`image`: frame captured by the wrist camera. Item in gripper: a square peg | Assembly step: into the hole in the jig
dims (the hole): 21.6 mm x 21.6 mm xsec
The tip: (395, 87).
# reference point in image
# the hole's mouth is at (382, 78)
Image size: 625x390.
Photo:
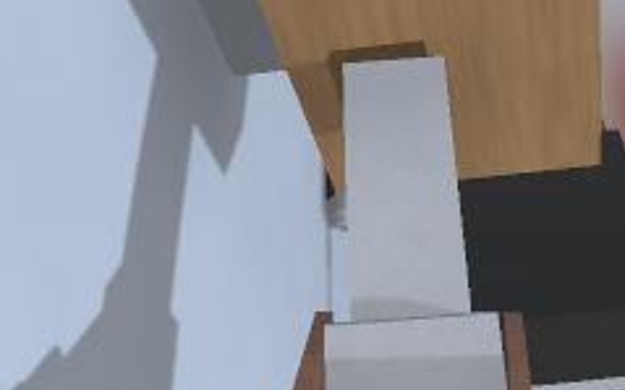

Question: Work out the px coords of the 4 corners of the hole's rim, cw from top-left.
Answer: (323, 51), (424, 40), (437, 102), (344, 112)
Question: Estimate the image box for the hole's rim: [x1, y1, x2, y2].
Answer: [323, 40, 437, 112]
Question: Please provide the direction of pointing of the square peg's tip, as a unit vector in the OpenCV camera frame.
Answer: [-0.09, -0.79, 0.61]
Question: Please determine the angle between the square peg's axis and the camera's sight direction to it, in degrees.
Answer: 51°
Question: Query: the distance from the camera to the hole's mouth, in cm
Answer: 21.1 cm
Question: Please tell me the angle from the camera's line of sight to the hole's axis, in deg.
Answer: 51°
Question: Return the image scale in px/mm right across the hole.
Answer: 4.6
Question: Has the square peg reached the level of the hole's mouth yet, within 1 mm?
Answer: Yes
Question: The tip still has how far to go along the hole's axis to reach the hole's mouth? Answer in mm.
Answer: 0.7 mm
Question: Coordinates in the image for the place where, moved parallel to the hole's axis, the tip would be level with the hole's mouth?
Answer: (395, 85)
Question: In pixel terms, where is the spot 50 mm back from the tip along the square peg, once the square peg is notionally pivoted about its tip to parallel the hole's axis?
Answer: (397, 293)
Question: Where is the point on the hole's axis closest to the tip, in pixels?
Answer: (382, 80)
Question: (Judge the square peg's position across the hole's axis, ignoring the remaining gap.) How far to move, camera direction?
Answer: 2.4 mm toward the camera.
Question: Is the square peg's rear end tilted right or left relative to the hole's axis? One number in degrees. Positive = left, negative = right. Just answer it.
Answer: -3
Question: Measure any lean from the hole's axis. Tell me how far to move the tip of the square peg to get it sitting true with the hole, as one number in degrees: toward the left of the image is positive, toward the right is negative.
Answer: -3°
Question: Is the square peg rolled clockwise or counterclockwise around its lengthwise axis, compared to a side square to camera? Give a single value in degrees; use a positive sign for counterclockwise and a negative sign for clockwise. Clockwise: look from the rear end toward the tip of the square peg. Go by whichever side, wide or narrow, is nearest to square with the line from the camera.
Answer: 1
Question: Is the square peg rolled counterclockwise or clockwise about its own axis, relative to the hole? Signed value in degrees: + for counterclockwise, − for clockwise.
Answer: -7
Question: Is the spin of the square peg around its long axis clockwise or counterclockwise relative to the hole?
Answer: Clockwise
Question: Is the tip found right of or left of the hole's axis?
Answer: Right
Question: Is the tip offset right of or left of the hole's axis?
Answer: Right
